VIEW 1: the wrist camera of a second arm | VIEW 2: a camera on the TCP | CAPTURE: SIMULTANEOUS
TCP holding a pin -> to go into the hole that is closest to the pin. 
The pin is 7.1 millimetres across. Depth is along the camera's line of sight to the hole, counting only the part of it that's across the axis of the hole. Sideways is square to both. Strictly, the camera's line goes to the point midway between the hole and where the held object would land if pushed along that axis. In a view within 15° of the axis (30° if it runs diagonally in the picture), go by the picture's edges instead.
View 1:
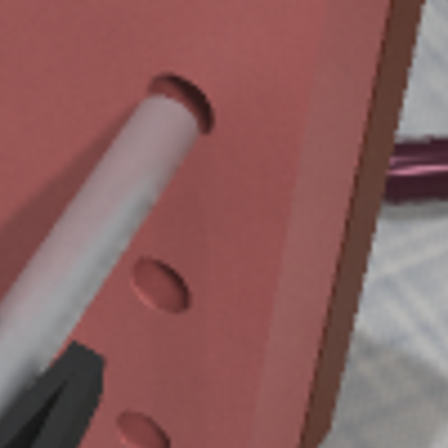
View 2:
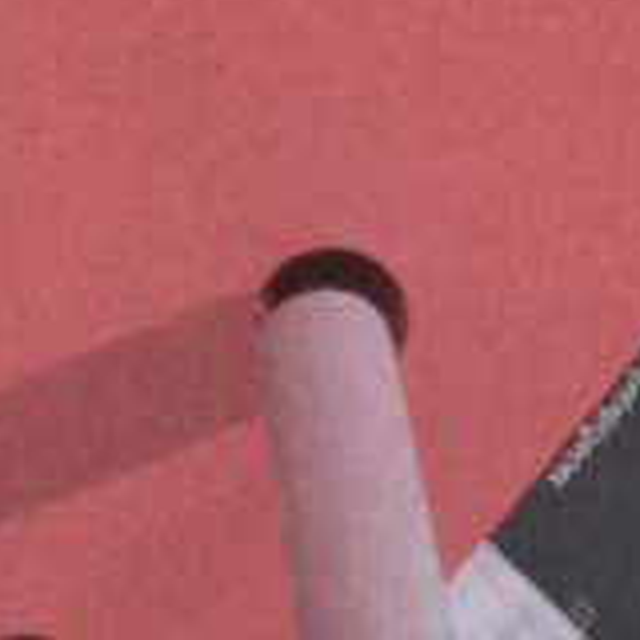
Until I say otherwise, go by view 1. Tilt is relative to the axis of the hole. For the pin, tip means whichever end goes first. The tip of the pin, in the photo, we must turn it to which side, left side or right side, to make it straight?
right
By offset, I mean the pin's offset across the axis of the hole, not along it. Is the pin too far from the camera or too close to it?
Too far from the camera, by 1 mm.
